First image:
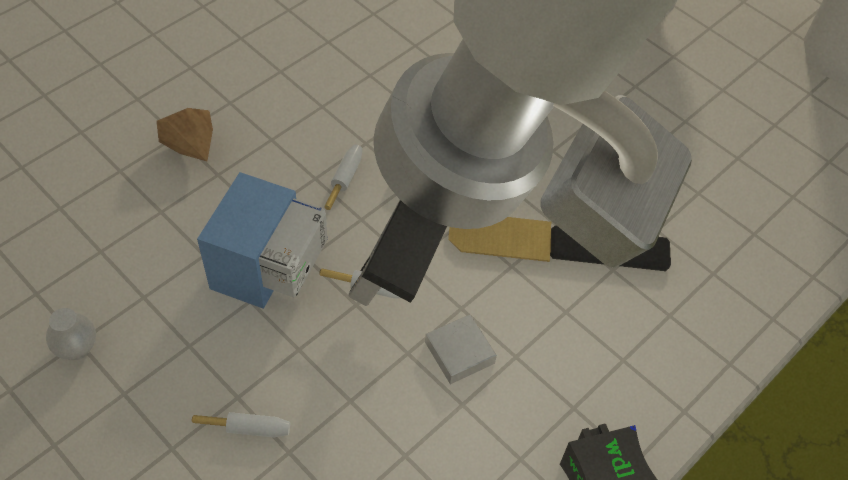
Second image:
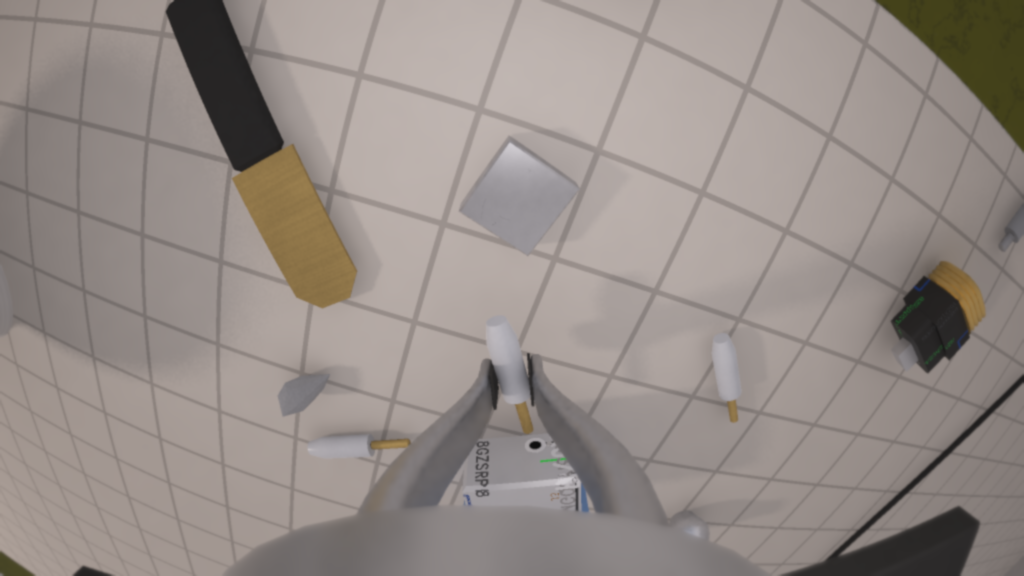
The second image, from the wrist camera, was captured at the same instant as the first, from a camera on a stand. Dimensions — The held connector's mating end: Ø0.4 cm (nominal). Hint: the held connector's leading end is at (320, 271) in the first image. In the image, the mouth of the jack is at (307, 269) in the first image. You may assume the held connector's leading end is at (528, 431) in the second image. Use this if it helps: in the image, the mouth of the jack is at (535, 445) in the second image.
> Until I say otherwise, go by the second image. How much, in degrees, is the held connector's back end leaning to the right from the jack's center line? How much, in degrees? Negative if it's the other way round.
-7.4
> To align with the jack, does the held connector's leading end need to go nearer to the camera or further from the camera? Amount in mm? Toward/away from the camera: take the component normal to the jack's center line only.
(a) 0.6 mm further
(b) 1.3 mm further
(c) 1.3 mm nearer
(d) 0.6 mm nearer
c
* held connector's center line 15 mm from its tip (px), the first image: (347, 277)
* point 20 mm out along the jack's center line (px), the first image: (342, 281)
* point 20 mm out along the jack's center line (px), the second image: (531, 404)
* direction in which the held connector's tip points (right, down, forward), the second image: [0.23, 0.87, 0.43]
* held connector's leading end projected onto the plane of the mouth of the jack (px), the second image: (530, 443)
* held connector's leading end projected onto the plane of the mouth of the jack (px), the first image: (309, 267)
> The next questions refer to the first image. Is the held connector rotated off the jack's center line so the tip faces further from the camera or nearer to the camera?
nearer
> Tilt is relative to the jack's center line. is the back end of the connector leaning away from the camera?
yes
